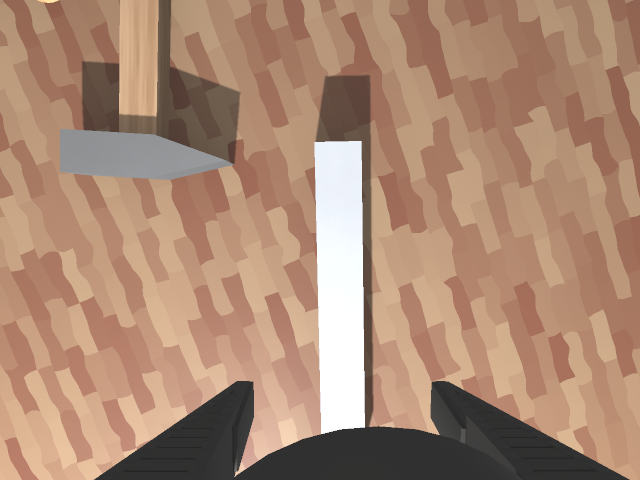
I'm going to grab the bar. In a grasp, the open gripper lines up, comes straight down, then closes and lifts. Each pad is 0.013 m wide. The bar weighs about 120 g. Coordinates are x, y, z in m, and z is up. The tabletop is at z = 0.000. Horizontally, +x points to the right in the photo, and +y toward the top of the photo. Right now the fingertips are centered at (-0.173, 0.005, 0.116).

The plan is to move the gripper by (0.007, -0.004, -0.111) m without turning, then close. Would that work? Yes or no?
Yes
